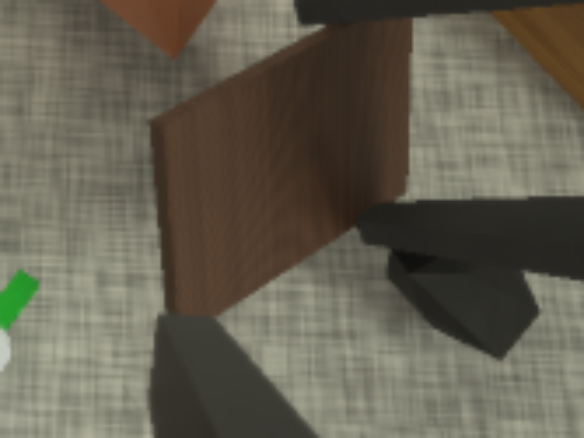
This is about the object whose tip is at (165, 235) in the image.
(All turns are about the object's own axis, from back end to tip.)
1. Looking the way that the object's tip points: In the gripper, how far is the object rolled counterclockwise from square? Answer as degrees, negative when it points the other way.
+18

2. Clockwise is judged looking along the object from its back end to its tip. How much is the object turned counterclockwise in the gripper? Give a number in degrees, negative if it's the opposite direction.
+18

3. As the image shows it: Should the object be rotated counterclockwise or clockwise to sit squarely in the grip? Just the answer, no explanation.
counterclockwise
